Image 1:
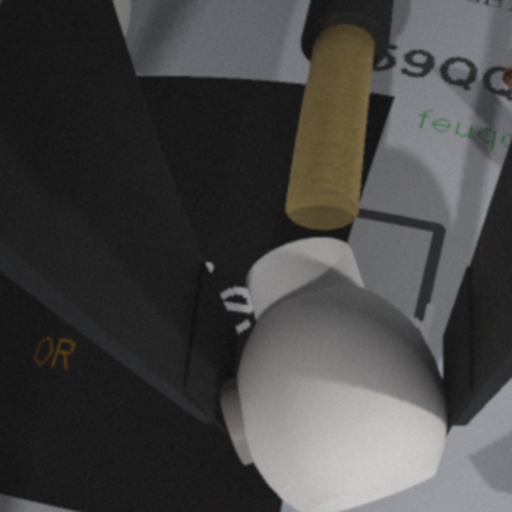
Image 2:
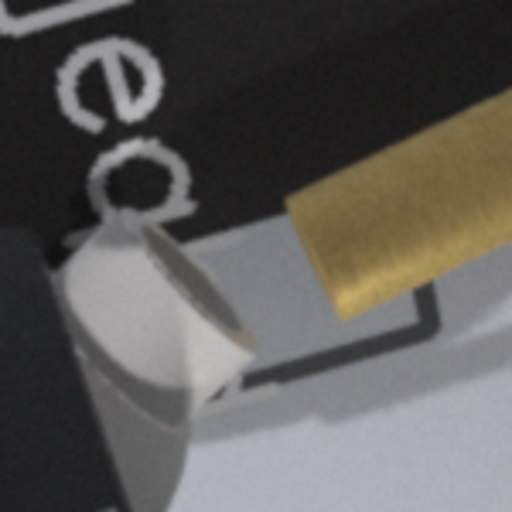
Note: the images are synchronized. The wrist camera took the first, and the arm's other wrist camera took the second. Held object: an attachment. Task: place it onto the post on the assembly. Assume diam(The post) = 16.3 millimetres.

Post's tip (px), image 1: (321, 210)
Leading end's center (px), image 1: (299, 268)
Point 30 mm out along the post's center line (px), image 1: (310, 329)
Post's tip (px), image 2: (314, 260)
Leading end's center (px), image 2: (192, 278)
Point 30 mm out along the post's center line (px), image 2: (90, 367)
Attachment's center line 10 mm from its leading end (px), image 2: (133, 334)
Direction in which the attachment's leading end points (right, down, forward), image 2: [0.67, -0.66, -0.34]
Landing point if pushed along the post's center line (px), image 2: (298, 227)
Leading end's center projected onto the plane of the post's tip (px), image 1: (305, 215)
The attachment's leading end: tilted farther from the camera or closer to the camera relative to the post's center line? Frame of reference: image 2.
Closer
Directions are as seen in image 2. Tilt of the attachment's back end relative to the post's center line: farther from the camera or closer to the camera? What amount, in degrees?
9° farther
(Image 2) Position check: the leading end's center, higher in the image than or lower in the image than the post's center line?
Higher
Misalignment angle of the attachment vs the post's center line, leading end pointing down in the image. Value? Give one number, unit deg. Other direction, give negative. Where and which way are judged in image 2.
-17
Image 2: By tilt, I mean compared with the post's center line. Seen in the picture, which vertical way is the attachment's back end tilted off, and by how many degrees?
Down, 17°
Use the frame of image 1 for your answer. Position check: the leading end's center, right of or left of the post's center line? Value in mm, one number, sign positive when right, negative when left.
-4
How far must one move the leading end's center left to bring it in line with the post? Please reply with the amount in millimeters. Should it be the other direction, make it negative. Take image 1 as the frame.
-4
